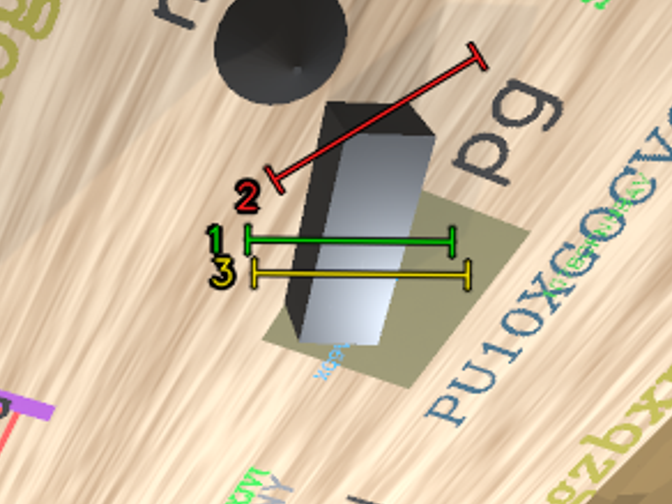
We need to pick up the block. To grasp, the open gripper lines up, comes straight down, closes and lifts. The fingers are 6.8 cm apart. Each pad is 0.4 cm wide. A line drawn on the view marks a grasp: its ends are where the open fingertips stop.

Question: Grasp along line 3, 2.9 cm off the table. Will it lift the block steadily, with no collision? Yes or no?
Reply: No
